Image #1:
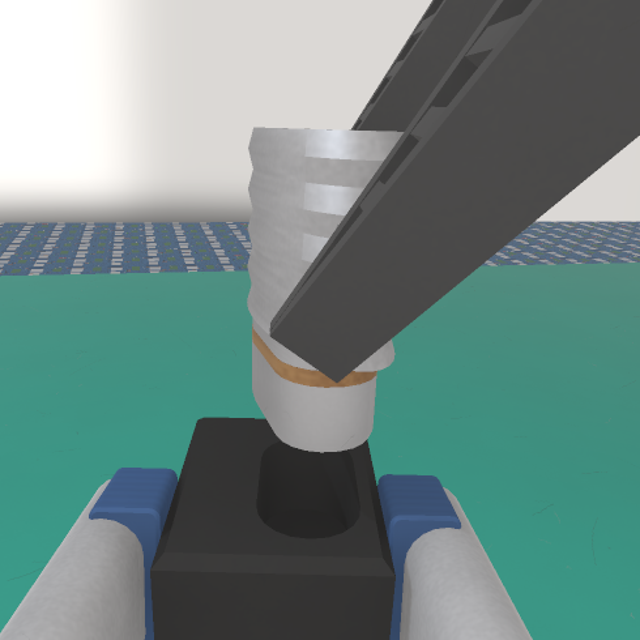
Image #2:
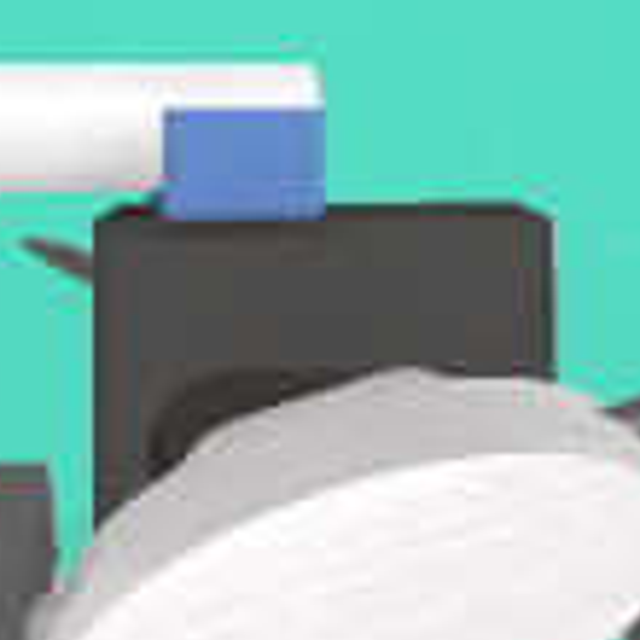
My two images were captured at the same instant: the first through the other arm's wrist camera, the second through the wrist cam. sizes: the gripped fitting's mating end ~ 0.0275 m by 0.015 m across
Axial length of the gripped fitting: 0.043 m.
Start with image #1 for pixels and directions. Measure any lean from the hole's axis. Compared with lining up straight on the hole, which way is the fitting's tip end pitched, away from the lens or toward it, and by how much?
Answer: Toward the lens, 2°
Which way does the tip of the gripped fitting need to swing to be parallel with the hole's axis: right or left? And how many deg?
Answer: 0°
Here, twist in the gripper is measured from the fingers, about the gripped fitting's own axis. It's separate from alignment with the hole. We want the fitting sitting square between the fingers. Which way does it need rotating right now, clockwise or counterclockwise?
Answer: It needs rotating clockwise, by 17°.
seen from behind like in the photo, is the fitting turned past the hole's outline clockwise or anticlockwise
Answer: anticlockwise
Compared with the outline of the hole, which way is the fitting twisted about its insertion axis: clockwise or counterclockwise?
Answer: It's twisted counterclockwise.
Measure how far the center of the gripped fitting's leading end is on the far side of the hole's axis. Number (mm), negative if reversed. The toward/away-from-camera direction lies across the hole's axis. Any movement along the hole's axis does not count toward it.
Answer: 2.3
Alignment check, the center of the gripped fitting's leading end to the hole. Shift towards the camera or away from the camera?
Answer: Towards
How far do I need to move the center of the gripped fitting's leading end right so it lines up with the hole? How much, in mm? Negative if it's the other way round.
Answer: 0.3
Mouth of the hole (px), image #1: (307, 481)
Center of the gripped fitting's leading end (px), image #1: (308, 412)
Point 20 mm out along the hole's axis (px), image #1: (312, 367)
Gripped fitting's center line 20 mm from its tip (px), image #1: (313, 289)
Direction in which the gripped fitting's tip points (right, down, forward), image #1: [-0.03, 0.96, 0.29]
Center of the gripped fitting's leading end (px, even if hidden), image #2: (333, 481)
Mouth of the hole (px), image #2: (306, 460)
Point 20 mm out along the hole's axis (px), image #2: (305, 505)
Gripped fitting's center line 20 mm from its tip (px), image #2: (348, 534)
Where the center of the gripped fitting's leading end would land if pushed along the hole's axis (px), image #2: (332, 458)
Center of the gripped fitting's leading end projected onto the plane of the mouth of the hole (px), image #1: (306, 473)
